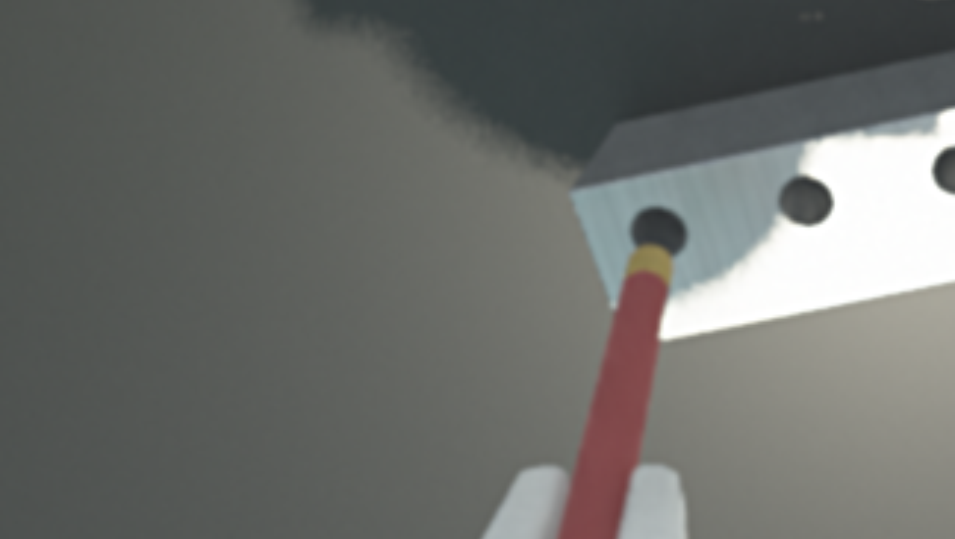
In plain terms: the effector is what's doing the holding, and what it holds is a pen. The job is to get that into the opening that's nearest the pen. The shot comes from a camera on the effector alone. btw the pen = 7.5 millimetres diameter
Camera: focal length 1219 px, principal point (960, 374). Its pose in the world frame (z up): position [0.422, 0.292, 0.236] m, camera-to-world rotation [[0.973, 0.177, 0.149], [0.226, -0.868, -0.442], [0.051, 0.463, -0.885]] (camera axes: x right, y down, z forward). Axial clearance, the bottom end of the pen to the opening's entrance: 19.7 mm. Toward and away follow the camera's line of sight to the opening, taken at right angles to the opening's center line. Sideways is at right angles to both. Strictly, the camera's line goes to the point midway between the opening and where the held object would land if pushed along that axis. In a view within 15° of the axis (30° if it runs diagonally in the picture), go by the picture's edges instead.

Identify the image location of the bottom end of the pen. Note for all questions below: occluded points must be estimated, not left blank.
(651, 263)

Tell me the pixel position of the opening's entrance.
(658, 233)

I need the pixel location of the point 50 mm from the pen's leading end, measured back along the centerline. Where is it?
(614, 431)

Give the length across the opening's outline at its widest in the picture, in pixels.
60 px

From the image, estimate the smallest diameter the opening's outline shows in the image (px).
53 px

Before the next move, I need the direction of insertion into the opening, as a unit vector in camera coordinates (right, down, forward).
[-0.05, -0.46, 0.88]

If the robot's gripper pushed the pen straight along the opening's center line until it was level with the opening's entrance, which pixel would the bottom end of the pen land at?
(670, 221)

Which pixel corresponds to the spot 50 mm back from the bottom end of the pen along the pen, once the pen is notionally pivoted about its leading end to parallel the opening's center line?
(583, 413)

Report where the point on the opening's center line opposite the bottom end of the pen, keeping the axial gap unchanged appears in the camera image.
(638, 276)

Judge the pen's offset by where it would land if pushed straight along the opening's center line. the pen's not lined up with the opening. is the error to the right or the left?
to the right

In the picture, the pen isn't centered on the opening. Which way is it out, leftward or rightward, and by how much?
Rightward, 0.9 mm

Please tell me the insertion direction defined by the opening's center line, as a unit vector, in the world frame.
[0.00, 0.00, -1.00]

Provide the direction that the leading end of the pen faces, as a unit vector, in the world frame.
[-0.08, 0.04, -1.00]

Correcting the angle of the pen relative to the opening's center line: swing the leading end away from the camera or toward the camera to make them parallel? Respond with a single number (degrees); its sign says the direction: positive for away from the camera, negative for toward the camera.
1

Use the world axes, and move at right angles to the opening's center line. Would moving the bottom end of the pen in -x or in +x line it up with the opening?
-x

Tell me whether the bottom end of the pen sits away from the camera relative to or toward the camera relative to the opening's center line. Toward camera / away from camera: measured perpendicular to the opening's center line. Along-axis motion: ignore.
Toward
